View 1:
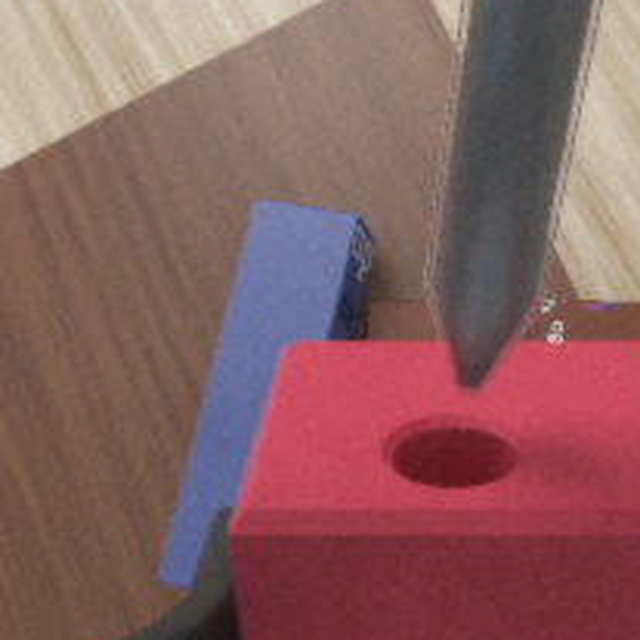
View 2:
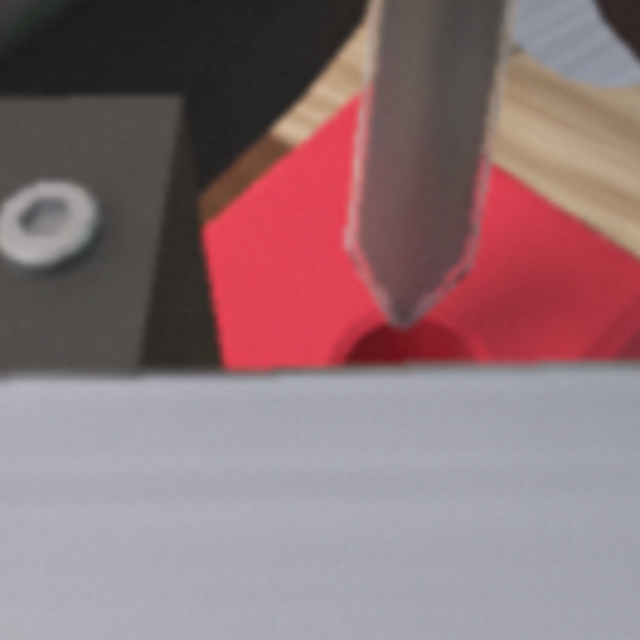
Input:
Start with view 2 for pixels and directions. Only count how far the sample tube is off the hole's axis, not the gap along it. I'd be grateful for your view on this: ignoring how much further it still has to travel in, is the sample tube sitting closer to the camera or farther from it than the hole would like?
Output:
farther
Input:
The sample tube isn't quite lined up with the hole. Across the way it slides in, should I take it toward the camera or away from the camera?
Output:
toward
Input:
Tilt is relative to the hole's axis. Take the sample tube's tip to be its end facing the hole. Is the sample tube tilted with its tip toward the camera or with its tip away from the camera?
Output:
It's tilted 4° with its tip toward the camera.
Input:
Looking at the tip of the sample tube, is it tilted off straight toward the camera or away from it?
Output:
Toward
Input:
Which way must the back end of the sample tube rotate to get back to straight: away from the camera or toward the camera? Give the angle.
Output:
Toward the camera, 4°
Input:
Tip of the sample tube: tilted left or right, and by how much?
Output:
Left by 8°
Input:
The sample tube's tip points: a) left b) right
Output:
a
